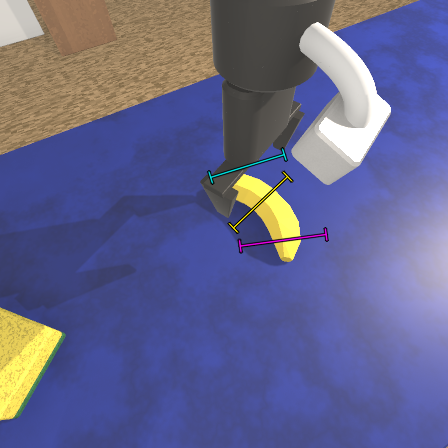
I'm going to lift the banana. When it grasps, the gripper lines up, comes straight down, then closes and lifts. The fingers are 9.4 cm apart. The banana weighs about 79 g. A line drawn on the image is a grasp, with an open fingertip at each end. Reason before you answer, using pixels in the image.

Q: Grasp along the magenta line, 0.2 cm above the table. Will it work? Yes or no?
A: Open fingertips: [240, 246] and [326, 234]
Way in: clear.
The fingers overlap it by 2.6 cm from their tips.
Width at the pads: 3.2 cm
Once gripped, the pads press on it about 10° from head-on.
Weight: about 79 g
Center of mass: [261, 205], 4.4 cm horizontally from the middle of where it's gripped
The pads can hold that.
Answer: Yes
